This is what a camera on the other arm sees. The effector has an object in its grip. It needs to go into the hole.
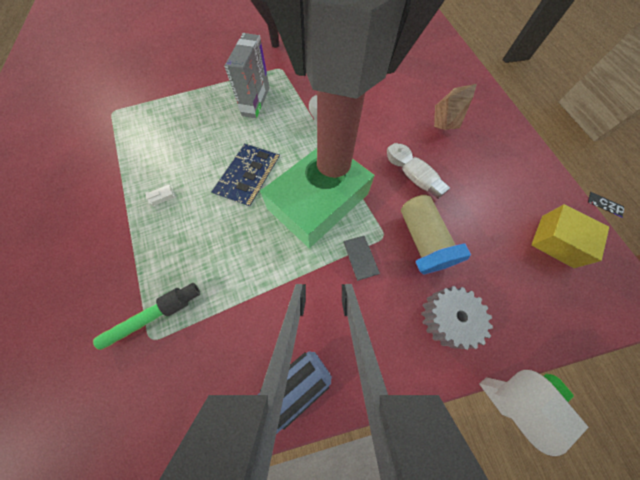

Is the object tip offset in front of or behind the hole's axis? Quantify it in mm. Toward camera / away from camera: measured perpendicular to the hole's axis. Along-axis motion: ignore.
behind, 3.6 mm

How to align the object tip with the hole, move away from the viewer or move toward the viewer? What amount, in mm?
toward, 3.6 mm

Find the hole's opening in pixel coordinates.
(325, 172)

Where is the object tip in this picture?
(334, 163)

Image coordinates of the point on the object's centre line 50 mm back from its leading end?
(339, 108)

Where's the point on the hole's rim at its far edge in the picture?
(326, 157)

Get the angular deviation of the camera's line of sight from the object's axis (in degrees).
41°

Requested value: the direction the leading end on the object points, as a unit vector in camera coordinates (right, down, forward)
[-0.03, 0.39, 0.92]

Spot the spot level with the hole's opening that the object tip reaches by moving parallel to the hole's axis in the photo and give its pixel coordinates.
(333, 169)

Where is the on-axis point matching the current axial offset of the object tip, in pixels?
(325, 166)
